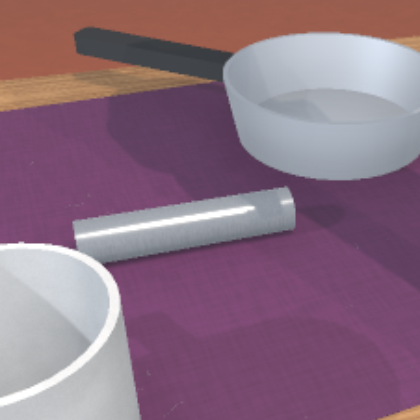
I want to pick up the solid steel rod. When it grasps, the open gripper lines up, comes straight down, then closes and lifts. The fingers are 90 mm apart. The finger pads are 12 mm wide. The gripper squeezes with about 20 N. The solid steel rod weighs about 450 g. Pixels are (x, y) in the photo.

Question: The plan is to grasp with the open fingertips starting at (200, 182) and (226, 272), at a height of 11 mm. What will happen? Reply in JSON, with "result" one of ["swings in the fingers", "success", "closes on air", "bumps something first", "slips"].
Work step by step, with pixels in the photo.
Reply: Way in: clear.
The fingers overlap it by 14 mm from their tips.
Width at the pads: 24 mm
Once gripped, the pads press on it head-on.
Weight: about 450 g
Center of mass: (187, 225), 14 mm horizontally from the middle of where it's gripped
The pads can hold that.
Answer: {"result": "success"}
